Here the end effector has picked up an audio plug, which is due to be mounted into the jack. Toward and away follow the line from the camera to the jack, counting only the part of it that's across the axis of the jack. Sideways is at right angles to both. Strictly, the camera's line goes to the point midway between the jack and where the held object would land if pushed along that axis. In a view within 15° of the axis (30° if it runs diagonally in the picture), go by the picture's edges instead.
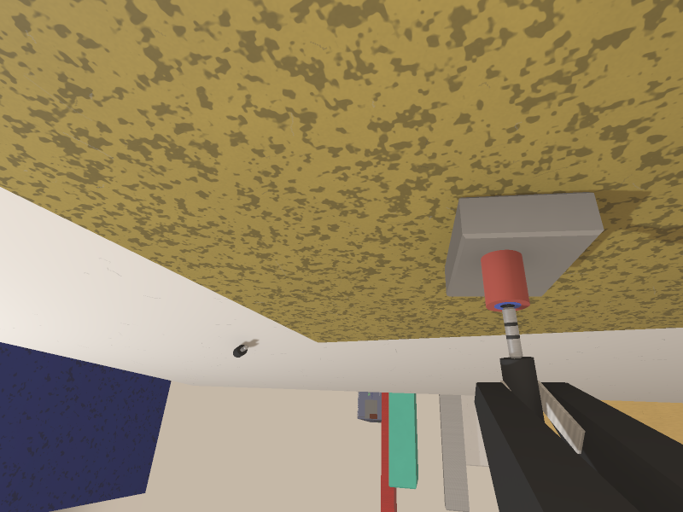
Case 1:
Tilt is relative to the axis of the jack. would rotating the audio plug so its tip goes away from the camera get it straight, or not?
yes
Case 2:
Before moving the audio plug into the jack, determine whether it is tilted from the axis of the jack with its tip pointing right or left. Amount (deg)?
Left, 1°
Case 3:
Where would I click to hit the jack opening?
[507, 305]
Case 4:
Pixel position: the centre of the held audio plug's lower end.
[508, 307]
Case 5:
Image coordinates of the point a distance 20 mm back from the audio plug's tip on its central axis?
[520, 380]
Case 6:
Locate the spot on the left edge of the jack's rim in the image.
[500, 306]
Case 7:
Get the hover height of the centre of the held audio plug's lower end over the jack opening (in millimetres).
0.5 mm
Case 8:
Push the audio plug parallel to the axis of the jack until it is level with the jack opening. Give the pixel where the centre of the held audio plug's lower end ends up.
[508, 305]
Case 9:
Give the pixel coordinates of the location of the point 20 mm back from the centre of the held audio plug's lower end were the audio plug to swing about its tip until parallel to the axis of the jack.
[518, 380]
